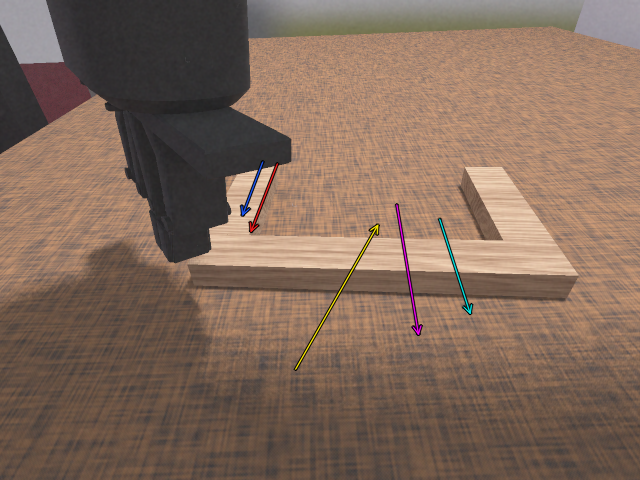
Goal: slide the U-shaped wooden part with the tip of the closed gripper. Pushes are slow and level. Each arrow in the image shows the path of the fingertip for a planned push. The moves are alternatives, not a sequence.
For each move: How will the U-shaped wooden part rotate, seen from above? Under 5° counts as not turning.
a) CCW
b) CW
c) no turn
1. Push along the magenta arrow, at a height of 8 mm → b
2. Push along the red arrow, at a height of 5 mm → a
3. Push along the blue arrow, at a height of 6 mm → a
